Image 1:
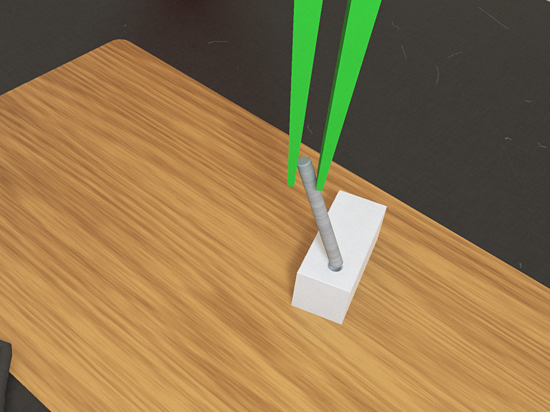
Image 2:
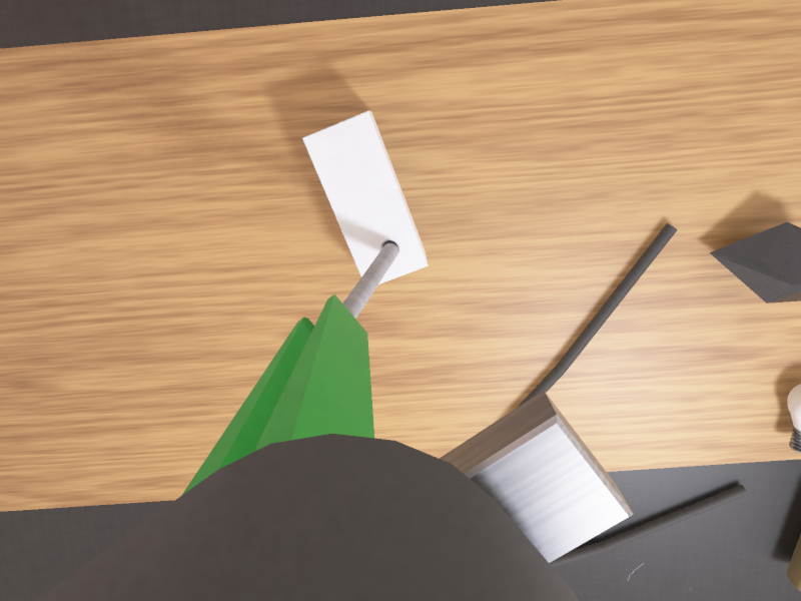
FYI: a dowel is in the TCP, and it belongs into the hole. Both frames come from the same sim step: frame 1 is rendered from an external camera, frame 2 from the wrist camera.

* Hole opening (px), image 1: (335, 265)
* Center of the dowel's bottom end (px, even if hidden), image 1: (336, 263)
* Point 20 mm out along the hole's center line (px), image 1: (341, 239)
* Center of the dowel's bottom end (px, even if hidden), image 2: (391, 250)
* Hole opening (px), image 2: (389, 248)
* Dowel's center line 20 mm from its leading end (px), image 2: (376, 271)
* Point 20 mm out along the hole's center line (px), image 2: (389, 260)
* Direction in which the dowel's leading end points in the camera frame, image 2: [0.28, -0.50, 0.82]
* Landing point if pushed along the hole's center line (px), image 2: (391, 248)
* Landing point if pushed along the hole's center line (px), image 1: (336, 266)
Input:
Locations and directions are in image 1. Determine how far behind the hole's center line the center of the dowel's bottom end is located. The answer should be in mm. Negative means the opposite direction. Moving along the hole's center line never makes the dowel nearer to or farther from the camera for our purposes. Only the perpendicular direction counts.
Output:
-0.3
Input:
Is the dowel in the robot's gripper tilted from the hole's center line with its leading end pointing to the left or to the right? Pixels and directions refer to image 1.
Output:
Right
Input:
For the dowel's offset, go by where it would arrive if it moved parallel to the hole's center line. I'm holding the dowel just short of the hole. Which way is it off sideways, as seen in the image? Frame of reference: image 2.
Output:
Right.
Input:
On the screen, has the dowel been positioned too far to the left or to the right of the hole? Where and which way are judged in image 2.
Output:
It has been positioned too far to the right.
